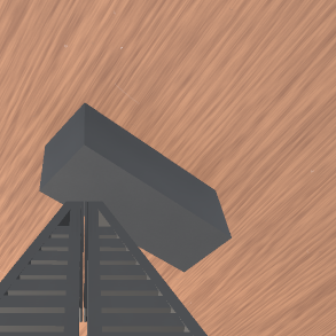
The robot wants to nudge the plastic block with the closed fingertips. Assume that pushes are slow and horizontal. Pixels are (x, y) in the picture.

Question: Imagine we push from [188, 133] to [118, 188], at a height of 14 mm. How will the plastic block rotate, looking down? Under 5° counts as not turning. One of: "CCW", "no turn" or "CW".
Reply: CCW
